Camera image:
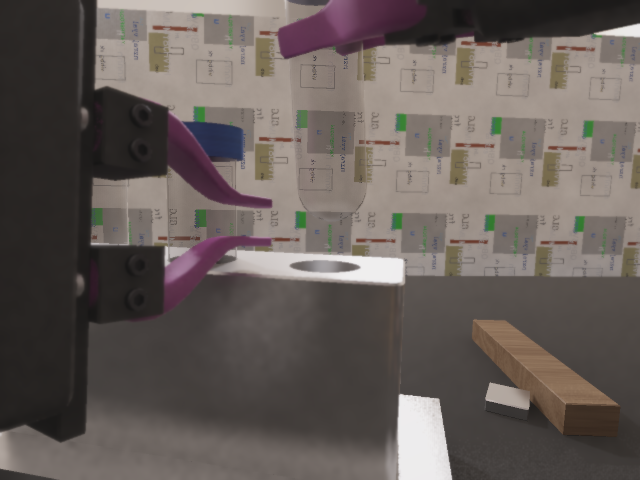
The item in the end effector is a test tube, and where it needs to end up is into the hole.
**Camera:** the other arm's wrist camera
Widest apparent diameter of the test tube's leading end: 14 px
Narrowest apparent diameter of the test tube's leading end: 2 px
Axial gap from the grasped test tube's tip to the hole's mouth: 16.9 mm
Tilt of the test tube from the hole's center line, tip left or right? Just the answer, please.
Right
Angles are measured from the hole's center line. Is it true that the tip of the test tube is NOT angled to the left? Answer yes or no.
yes
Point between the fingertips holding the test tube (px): (310, 44)
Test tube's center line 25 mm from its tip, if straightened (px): (335, 153)
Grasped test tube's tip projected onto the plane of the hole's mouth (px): (332, 264)
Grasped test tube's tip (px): (333, 220)
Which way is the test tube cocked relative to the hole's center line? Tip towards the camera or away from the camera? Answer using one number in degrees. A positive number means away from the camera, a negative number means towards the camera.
4
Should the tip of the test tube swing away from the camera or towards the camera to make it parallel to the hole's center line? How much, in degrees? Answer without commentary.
4° towards
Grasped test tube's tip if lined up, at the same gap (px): (326, 220)
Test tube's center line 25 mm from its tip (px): (330, 152)
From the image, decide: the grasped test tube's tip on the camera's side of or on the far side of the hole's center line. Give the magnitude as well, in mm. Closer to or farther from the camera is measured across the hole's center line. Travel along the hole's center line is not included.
3.7 mm to the far side
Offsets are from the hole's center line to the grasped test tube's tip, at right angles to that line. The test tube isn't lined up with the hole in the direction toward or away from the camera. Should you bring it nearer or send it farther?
Nearer
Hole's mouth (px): (325, 266)
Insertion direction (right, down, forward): [-0.02, 0.99, 0.11]
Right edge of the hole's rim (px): (361, 266)
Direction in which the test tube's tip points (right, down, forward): [0.05, 0.98, 0.19]
